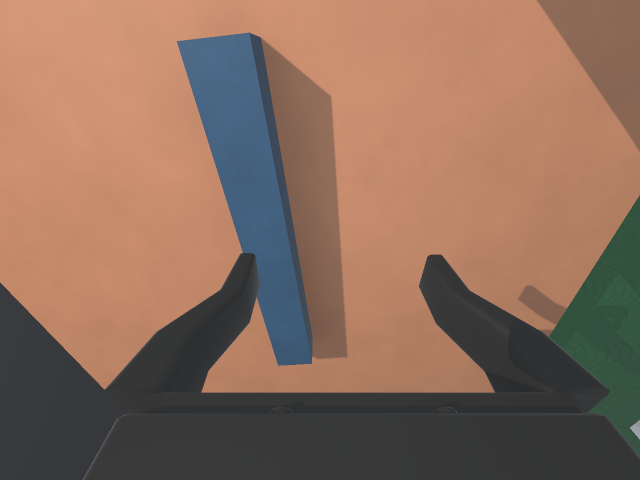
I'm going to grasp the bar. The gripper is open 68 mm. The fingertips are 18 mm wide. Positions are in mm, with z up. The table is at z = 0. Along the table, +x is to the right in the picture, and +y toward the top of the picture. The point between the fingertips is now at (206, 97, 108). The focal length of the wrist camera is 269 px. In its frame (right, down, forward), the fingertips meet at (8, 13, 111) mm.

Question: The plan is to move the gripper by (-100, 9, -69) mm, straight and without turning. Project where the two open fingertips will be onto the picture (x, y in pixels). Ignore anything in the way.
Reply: (111, 186) and (224, 187)

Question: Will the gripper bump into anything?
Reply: No.
